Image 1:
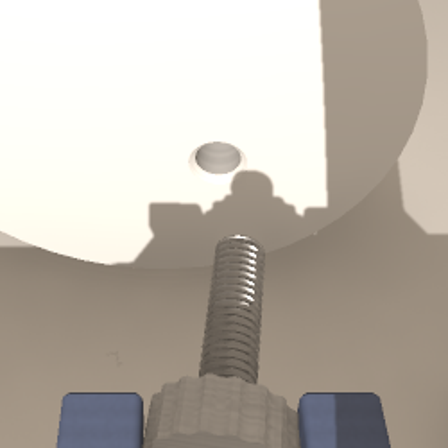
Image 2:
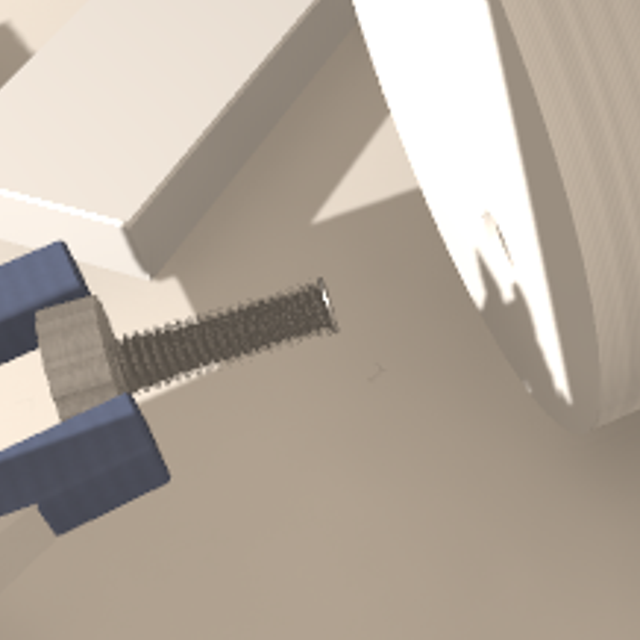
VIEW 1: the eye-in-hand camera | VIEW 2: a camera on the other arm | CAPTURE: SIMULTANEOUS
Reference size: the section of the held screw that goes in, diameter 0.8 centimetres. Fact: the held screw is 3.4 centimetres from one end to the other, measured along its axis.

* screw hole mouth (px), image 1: (218, 163)
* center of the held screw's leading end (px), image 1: (240, 250)
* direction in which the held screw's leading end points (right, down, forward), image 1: [0.15, -0.55, 0.82]
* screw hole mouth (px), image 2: (499, 248)
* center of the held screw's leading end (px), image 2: (330, 304)
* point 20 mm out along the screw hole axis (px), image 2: (361, 302)
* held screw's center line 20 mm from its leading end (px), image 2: (172, 352)
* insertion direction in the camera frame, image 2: [0.88, -0.35, 0.31]
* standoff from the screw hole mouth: 24.4 mm
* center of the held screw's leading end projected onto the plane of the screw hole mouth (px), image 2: (505, 236)
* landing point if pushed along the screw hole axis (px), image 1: (239, 141)
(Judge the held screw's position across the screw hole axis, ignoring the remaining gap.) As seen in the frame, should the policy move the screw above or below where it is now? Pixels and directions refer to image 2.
Below
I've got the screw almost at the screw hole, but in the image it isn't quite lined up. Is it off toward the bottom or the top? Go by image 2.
top
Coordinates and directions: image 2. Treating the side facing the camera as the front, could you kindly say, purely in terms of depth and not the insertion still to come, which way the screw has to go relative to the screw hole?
Toward the back
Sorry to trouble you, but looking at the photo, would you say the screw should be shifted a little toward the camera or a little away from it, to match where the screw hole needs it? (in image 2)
away
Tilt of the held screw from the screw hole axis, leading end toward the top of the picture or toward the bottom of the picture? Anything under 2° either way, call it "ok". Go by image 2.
down
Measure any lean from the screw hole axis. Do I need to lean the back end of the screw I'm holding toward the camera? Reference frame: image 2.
Yes.
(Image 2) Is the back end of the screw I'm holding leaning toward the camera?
No.
